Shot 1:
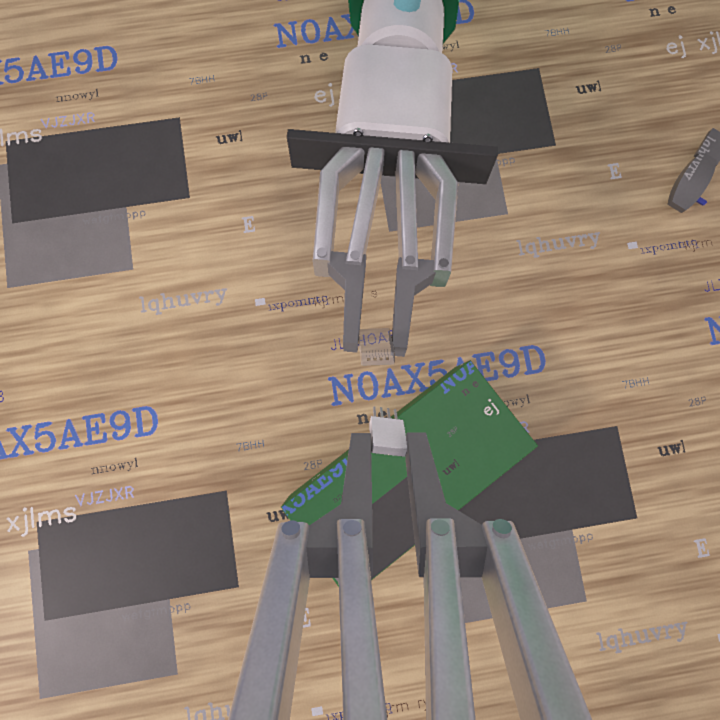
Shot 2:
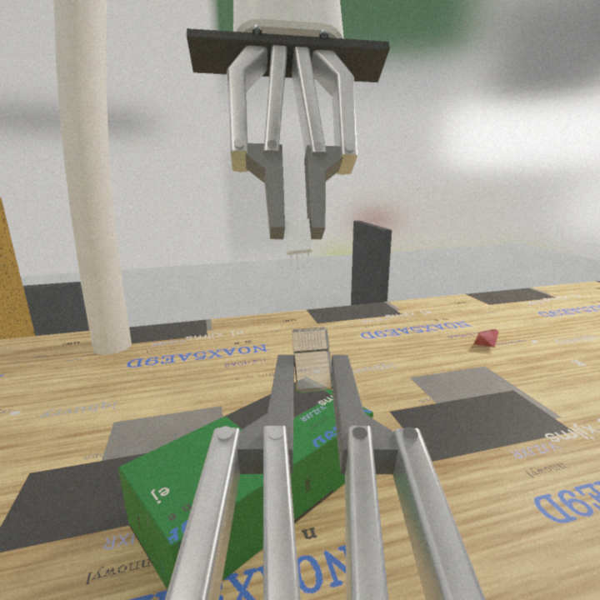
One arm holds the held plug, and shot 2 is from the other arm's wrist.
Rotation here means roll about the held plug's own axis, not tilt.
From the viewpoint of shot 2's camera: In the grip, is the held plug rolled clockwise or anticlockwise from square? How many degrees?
Anticlockwise, 11°

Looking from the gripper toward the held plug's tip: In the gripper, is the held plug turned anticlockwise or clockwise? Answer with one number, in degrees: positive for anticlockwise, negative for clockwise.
-11

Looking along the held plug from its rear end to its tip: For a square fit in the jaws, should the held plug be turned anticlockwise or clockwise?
Anticlockwise

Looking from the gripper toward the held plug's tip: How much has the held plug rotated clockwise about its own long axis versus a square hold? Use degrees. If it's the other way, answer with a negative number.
+11
